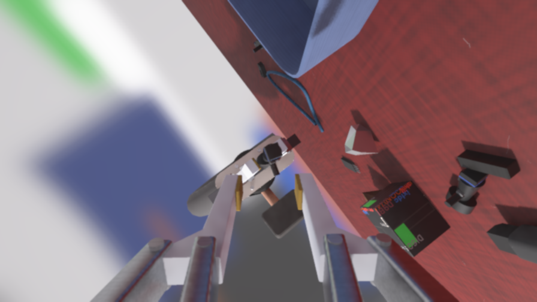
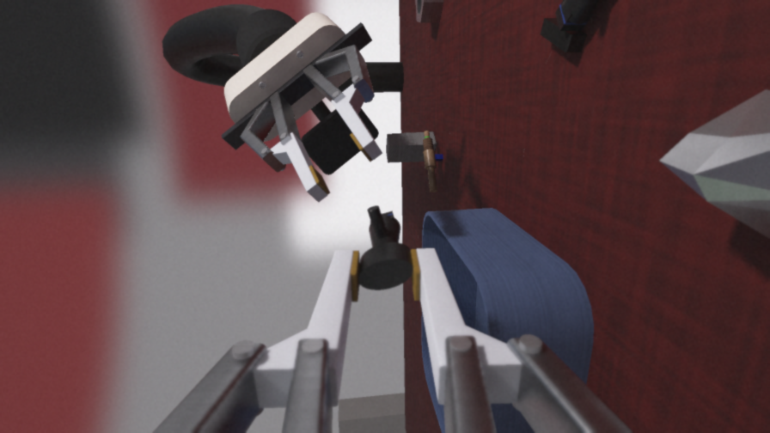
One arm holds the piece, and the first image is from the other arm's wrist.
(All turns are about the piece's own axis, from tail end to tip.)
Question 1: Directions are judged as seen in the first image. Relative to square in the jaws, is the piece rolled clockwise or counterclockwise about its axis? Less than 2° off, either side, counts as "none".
clockwise

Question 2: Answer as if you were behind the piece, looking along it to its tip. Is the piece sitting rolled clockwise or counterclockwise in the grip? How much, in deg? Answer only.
15.2° counterclockwise
